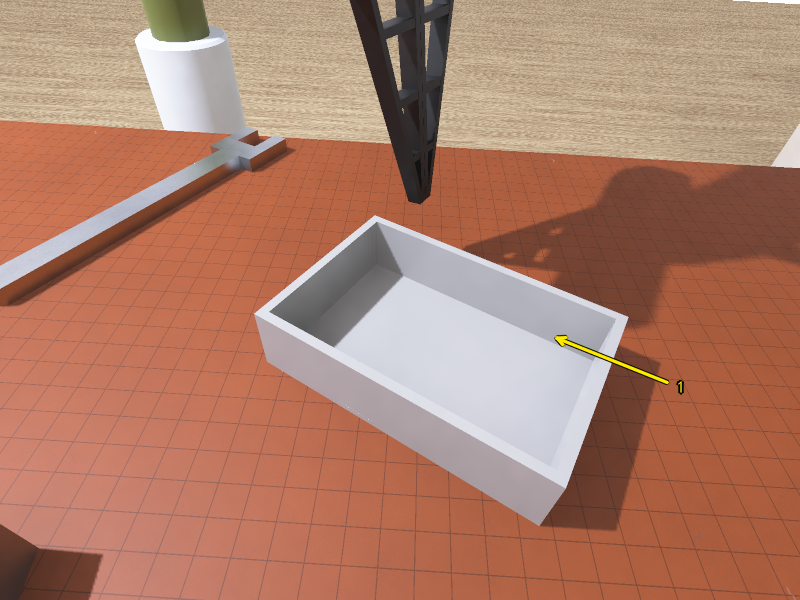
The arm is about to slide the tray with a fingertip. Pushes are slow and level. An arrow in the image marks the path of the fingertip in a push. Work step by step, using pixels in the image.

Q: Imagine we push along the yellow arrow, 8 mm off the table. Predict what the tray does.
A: Center of mass: (439, 347)
Path: (667, 382) to (556, 338)
Looking along the push, its line passes 35 mm right of the center of mass.
Pushing on the right turns it counterclockwise.
Answer: It slides, and turns counterclockwise by about 10° (seen from above).
